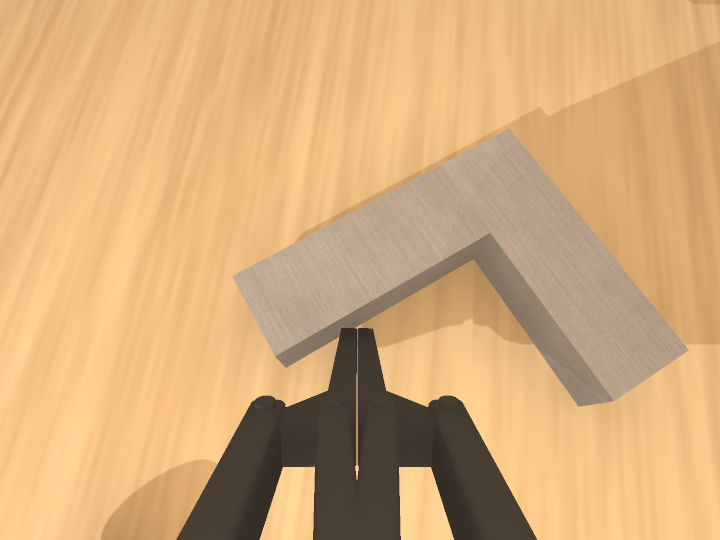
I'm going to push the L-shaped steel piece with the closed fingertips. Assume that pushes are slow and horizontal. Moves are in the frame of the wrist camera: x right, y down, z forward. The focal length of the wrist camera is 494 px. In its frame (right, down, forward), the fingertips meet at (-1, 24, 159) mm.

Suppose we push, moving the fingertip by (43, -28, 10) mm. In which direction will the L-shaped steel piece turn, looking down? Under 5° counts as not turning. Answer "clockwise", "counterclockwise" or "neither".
neither
